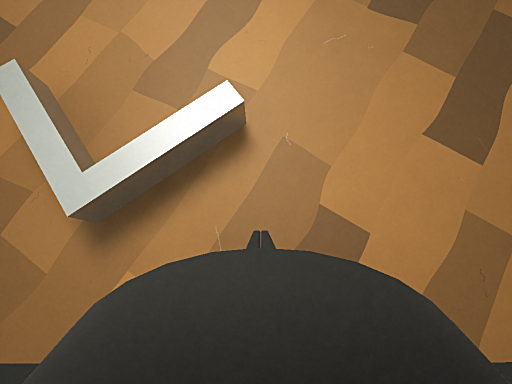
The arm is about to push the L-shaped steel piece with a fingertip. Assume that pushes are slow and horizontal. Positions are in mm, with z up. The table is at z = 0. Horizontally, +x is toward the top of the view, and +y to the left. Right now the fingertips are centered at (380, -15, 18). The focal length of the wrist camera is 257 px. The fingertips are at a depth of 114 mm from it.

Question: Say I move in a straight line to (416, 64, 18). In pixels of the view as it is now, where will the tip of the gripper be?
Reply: (99, 166)

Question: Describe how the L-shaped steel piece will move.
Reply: It slides, and turns clockwise by about 10° (seen from above).
